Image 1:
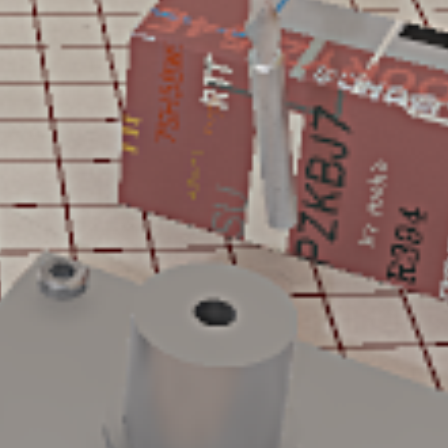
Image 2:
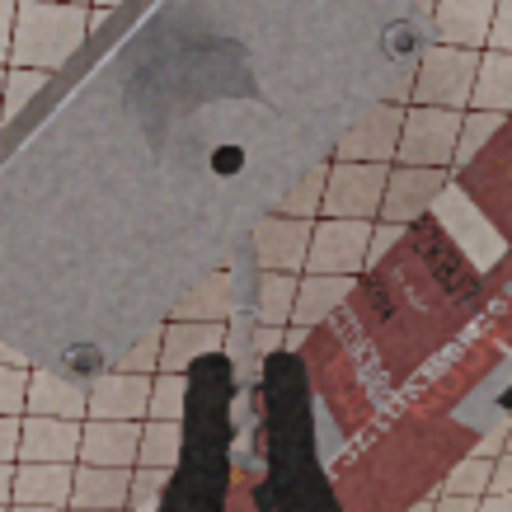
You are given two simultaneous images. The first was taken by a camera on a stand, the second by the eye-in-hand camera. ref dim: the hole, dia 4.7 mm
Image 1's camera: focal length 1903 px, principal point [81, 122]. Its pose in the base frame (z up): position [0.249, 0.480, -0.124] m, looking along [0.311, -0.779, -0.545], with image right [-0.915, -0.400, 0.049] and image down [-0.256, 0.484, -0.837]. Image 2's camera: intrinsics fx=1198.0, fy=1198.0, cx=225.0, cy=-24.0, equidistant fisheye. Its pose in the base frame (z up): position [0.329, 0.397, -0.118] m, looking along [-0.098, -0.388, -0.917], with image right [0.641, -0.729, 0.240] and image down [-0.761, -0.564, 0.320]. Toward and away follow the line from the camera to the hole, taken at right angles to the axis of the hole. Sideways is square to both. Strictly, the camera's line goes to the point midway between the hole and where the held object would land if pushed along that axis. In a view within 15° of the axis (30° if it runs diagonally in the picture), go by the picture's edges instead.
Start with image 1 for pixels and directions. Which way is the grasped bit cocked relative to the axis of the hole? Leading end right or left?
Right
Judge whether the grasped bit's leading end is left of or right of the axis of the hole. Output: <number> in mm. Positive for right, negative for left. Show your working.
Leading end at [282, 219], hole at [214, 312]
Gap along the axis ≈ 12.2 mm
Pushed straight in, it lands at [270, 308]
Its miss has a component of 54.8 px right
Scale that way ≈ 9.11 px/mm
Offset = 54.8 / 9.11 = 6.0 mm
Answer: 6.0
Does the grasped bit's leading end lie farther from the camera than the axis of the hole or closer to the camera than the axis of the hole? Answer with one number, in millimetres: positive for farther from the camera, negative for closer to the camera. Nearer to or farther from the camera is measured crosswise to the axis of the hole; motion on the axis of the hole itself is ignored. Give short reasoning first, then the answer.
Image 1: leading end at [282, 219], hole at [214, 312]
Image 2: leading end at [245, 248], hole at [227, 160]
Let g be the gap along the axis, d the offset away from image 1's camera, and s the offset to the right in image 1
s ≈ 6.0 mm
In image 1 it looks 10.8 mm out along the axis: 0.78 g + 0.62 d - 0.01 s = 10.8
In image 2 it looks -3.3 mm across the axis (right is positive): 0.64 d - 0.77 s = -3.3
Solving: g = 12.3 mm, d = 2.1 mm
Answer: 2.1
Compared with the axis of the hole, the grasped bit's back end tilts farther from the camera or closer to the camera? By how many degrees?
Closer, 20 degrees
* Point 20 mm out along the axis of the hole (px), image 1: [231, 162]
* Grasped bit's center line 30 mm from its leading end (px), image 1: [263, 37]
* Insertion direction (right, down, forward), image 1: [-0.05, 0.84, 0.54]
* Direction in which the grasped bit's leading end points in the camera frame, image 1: [0.14, 0.61, 0.78]
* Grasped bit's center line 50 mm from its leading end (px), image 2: [247, 406]
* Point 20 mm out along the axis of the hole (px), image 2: [268, 236]
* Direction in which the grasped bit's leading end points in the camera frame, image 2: [0.01, -0.06, 1.00]
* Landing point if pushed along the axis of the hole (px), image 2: [222, 202]
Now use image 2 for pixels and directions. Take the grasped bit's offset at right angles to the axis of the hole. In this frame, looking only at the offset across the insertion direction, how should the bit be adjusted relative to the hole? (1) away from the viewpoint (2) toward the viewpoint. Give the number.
2
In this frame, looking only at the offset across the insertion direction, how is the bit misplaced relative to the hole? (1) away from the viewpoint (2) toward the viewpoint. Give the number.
1
